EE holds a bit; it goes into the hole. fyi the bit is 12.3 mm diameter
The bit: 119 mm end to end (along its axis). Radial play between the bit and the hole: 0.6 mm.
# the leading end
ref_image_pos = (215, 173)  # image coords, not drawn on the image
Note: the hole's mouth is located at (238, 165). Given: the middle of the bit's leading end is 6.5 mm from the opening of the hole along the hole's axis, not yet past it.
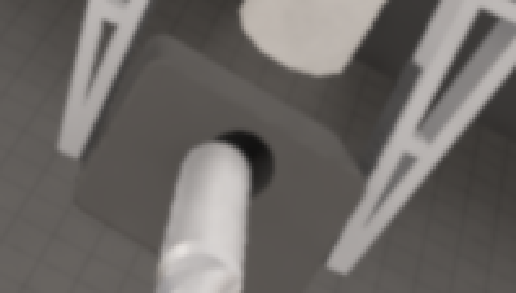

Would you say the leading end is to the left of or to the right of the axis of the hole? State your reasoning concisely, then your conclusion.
Leading end at (215, 173), hole at (238, 165)
Gap along the axis ≈ 6.5 mm
Pushed straight in, it lands at (214, 166)
Its miss has a component of 24.4 px left
Scale that way ≈ 5.39 px/mm
Offset = 24.4 / 5.39 = 4.5 mm
Answer: left
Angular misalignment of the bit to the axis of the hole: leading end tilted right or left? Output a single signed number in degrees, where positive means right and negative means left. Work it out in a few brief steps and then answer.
Leading end at (215, 173)
50 mm back along its center line: (199, 275)
If it were straight, that would be at (227, 246)
The difference has a component of 27.4 px left
At about 6.86 px/mm, that's 27.4 / 6.86 = 4.0 mm
Its tail end leans asin(4.0 / 50) = 5° that way, so its leading end points right
Answer: 5
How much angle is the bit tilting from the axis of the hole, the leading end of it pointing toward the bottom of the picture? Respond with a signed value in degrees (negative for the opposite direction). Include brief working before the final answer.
Leading end at (215, 173)
50 mm back along its center line: (199, 275)
If it were straight, that would be at (227, 246)
The difference has a component of 29.9 px toward the bottom of the picture
At about 6.61 px/mm, that's 29.9 / 6.61 = 4.5 mm
Its tail end leans asin(4.5 / 50) = 5° that way, so its leading end points toward the top of the picture
Answer: -5
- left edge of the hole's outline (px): (202, 165)
